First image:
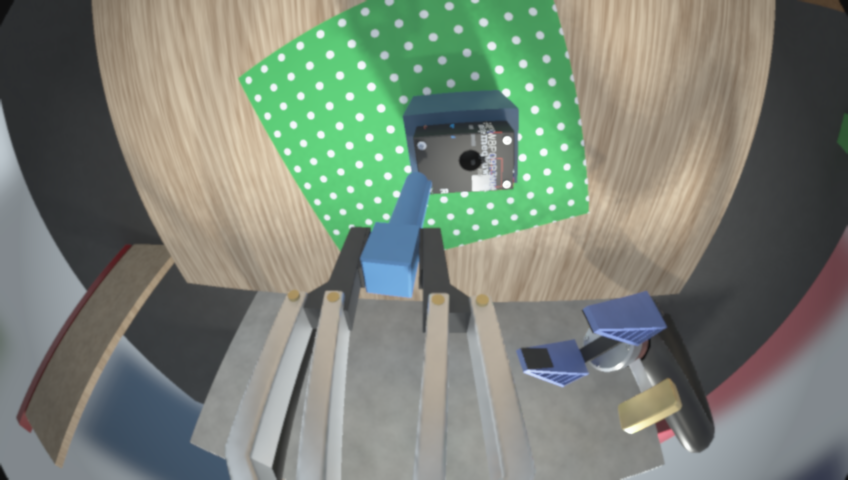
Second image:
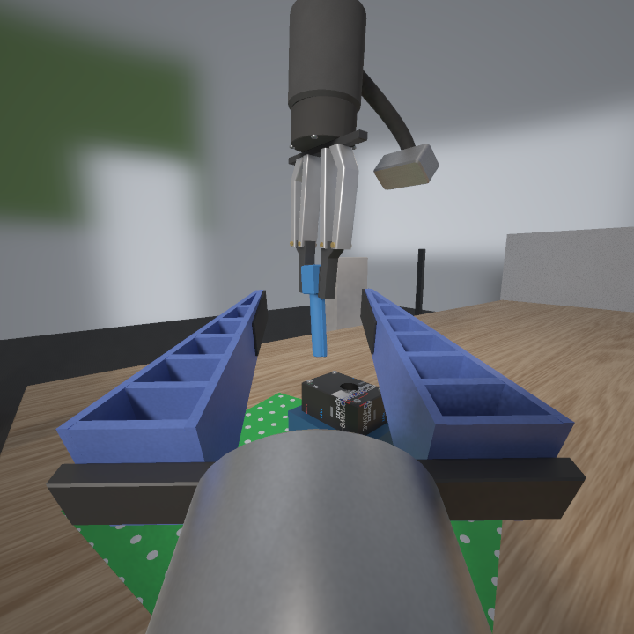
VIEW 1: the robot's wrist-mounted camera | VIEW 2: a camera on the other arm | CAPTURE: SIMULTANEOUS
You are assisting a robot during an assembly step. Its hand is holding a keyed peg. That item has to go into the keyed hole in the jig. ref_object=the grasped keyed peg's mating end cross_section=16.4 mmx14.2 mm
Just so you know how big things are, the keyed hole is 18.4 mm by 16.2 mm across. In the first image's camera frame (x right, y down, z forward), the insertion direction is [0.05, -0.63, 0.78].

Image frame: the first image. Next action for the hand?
Tilt the keyed peg's tail end 4° to the right, pivoting on its tip. Twist it 8° anticlockwise, as seen from its tail end. Move the keyed peg 34.9 mm to the right and 5.5 mm toward the viewer. Then guide it straight in.
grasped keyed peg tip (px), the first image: (416, 181)
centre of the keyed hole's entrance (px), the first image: (470, 160)
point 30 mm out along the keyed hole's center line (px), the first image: (474, 180)
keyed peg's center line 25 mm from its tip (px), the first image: (410, 202)
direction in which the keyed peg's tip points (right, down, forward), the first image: [0.12, -0.63, 0.77]
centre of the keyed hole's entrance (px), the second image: (349, 386)
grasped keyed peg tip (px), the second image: (319, 355)
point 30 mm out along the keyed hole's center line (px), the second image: (349, 354)
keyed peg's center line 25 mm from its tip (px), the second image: (318, 329)
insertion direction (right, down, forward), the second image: [0.00, 0.98, 0.18]
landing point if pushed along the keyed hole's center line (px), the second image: (319, 376)
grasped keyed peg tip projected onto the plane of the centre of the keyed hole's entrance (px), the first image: (419, 167)
